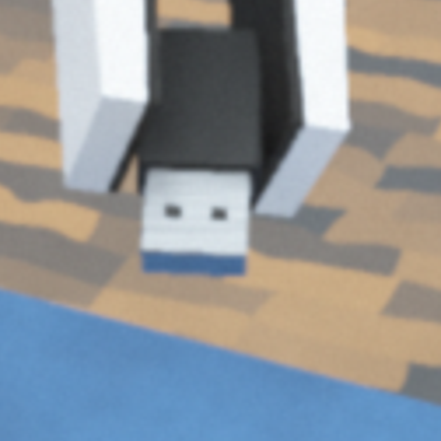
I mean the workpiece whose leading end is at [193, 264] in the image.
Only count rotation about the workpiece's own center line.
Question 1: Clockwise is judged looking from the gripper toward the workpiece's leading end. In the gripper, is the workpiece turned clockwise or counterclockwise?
Clockwise

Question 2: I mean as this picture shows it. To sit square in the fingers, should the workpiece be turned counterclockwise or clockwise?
Clockwise

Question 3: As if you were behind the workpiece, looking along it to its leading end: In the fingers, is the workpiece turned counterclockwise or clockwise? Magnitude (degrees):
16° clockwise
